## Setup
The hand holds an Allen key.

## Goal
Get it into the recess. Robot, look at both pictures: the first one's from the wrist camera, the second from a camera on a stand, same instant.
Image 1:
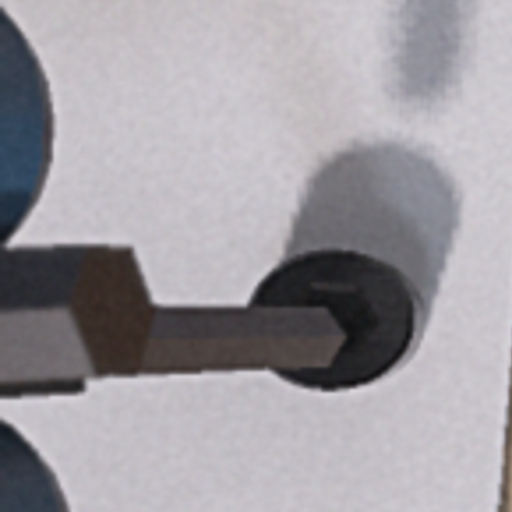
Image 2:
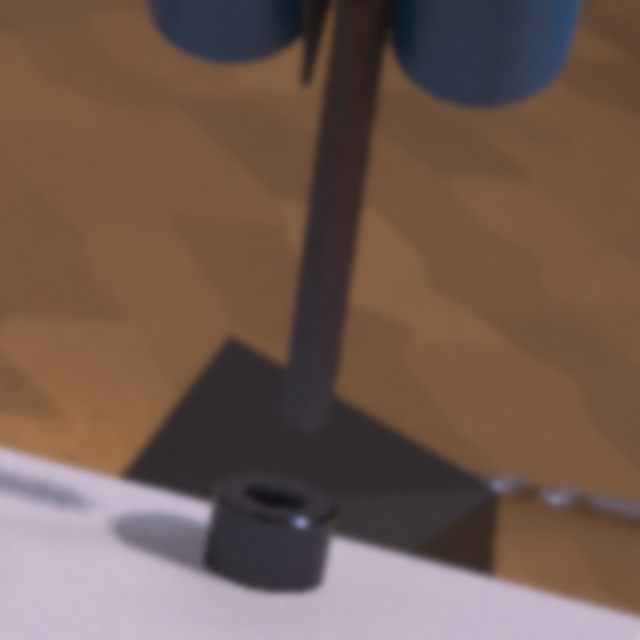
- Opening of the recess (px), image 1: [330, 320]
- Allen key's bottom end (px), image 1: [309, 337]
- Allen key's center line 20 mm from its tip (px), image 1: [141, 341]
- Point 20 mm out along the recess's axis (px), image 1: [273, 317]
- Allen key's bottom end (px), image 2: [305, 417]
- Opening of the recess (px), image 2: [276, 496]
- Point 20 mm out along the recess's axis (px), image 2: [316, 268]
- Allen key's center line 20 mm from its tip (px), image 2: [335, 207]
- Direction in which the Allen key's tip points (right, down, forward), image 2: [-0.03, 0.84, 0.55]
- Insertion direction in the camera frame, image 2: [-0.11, 0.94, 0.33]
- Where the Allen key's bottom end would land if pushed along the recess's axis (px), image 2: [290, 500]
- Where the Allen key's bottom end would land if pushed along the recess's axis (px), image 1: [329, 337]

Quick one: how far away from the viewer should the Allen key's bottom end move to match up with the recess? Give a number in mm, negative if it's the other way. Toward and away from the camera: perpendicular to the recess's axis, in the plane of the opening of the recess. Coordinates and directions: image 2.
0.3

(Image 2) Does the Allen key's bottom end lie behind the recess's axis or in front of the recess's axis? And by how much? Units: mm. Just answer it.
0.3 mm in front

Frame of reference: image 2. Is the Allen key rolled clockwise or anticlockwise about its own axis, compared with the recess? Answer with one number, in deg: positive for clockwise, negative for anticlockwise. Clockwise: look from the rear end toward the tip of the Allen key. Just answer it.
-7.1

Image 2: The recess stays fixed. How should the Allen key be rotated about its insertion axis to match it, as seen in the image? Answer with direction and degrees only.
clockwise 7.1 degrees

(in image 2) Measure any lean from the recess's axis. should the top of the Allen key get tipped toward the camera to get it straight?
no

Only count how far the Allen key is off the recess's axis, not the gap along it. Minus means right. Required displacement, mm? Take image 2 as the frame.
1.3 mm

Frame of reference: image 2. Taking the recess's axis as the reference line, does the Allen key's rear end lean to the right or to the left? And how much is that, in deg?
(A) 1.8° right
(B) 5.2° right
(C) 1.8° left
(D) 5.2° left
C

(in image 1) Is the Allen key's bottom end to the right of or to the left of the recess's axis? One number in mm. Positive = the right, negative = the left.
-0.1
